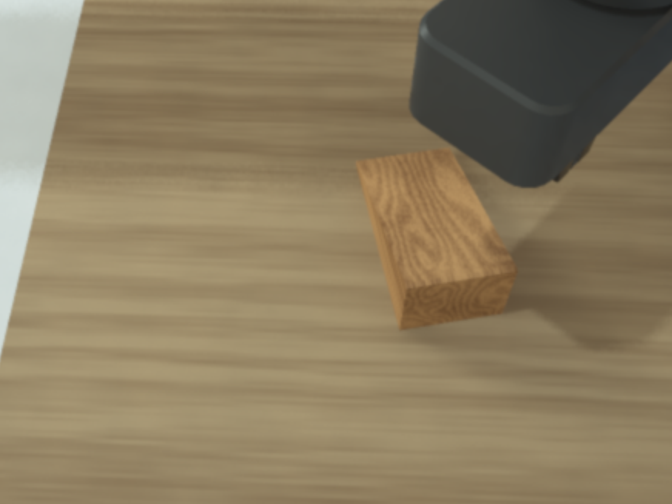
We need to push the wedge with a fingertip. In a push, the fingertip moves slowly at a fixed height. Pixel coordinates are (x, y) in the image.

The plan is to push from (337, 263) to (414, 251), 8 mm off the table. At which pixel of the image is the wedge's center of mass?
(435, 244)

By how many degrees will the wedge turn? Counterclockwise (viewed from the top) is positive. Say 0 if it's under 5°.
0
